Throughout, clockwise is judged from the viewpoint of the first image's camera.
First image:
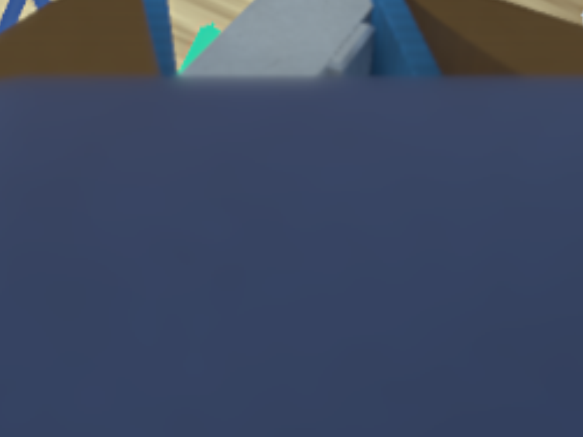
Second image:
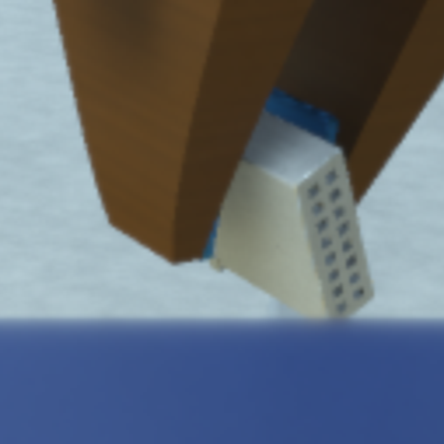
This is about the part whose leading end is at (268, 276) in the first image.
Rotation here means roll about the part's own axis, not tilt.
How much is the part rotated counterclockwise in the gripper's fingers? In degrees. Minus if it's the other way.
-28
